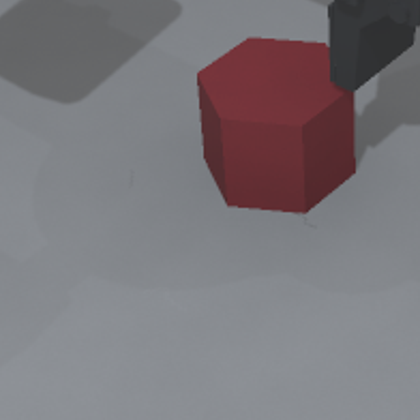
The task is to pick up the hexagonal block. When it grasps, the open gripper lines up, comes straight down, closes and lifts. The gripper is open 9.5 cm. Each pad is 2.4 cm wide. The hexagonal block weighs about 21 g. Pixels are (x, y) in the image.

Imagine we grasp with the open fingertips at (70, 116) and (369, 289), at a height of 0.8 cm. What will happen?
It slips out as the fingers close.
